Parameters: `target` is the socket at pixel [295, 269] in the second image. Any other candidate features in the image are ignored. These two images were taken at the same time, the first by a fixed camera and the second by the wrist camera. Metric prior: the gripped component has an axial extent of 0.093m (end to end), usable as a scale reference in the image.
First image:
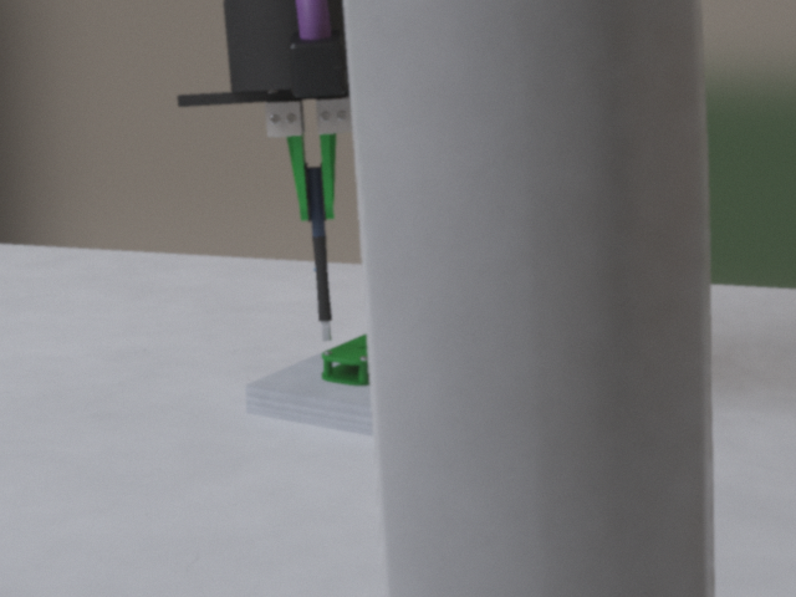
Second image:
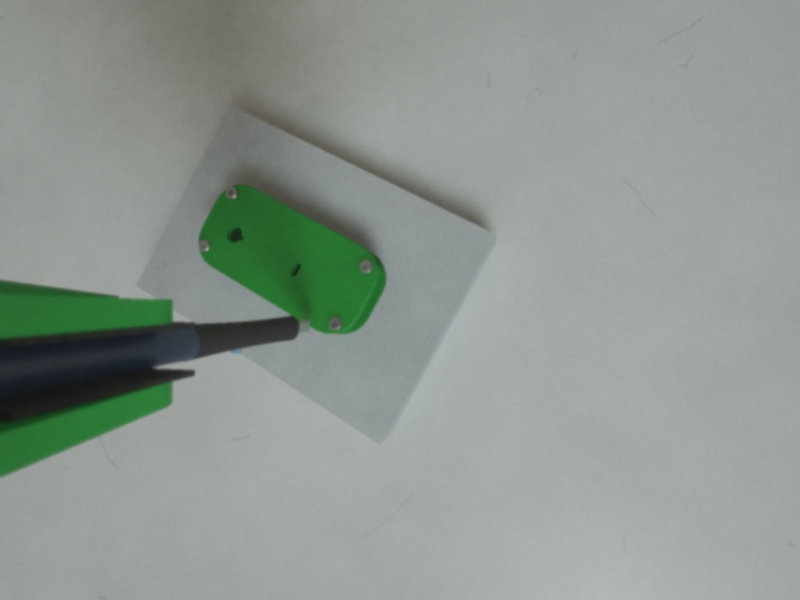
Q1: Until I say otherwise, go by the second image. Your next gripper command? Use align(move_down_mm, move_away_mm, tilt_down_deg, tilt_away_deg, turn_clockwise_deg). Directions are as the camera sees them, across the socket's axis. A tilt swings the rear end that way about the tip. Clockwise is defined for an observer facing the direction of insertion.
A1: align(-17.8, 10.6, -4, 1, 23)
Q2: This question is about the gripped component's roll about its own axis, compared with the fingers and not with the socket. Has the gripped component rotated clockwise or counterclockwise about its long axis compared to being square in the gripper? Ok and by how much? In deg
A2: Clockwise, 5°
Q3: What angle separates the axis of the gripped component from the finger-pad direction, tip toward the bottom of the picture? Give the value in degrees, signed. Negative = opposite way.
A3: 0
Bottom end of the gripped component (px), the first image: x=326, y=340
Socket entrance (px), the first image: x=362, y=347
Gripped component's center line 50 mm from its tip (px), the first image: x=320, y=248
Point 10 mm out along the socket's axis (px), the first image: x=363, y=329
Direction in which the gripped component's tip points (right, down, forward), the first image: [0.06, 0.98, 0.21]
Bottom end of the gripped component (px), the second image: x=306, y=325
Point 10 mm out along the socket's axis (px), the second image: x=281, y=265
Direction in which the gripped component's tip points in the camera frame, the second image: [0.21, 0.00, 0.98]
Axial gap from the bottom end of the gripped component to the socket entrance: 5.5 mm
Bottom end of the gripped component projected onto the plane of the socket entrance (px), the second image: x=313, y=326
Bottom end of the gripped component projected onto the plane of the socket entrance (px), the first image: x=326, y=350
